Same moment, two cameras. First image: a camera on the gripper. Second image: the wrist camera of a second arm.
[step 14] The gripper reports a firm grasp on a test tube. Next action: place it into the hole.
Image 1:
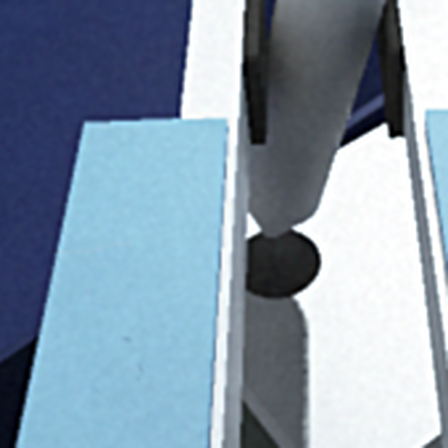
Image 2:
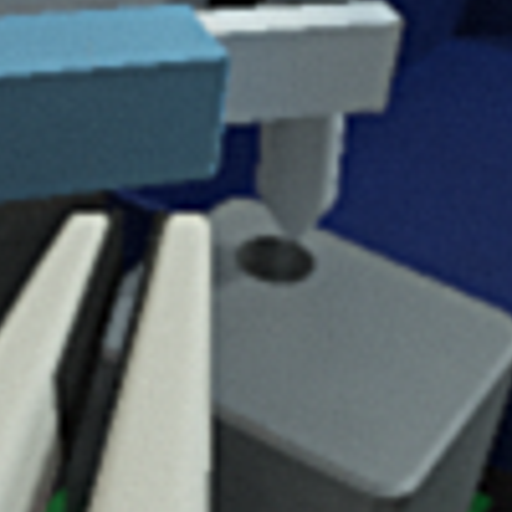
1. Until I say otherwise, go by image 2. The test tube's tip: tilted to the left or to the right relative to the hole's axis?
Right
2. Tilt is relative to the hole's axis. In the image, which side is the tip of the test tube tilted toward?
Right
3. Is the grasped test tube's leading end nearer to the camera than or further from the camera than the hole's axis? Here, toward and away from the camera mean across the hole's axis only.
Further
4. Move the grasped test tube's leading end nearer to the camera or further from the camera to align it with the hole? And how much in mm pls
Nearer, 3 mm
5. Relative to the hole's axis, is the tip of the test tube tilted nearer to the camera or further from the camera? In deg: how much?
Further, 15°
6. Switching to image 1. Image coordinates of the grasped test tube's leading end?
(270, 228)
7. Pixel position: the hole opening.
(277, 262)
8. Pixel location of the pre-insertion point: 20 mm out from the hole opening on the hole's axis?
(270, 185)
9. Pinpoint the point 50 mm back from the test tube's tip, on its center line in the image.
(315, 56)
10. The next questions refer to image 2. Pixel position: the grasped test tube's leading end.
(293, 234)
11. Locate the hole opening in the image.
(275, 259)
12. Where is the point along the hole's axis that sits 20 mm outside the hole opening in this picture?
(289, 175)
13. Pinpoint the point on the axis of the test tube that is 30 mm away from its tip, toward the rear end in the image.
(301, 127)
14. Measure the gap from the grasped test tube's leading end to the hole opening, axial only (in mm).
5 mm
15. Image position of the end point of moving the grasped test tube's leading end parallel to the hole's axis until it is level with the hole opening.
(290, 254)
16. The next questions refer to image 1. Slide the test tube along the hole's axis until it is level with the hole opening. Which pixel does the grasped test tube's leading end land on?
(272, 246)
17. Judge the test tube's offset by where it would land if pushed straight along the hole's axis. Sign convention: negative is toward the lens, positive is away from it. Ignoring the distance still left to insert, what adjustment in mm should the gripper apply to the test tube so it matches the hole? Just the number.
-4
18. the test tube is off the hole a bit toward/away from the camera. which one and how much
away, 4 mm
